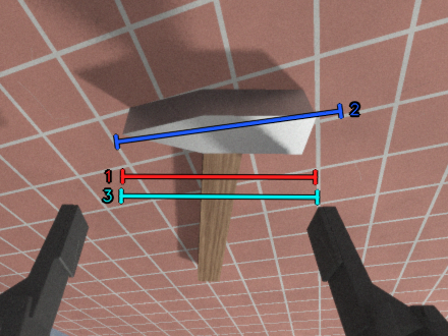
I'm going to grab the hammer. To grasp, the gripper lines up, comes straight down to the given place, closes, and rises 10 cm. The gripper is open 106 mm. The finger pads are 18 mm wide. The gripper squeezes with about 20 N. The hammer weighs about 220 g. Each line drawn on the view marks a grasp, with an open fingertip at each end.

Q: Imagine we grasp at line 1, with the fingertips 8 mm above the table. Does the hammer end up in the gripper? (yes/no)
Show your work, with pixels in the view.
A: Open fingertips: (122, 176) and (315, 177)
Way in: clear.
The fingers overlap it by 8 mm from their tips.
Width at the pads: 18 mm
Once gripped, the pads press on it head-on.
Weight: about 220 g
Center of mass: (228, 137), 30 mm horizontally from the middle of where it's gripped
The pads can hold that.
Answer: yes
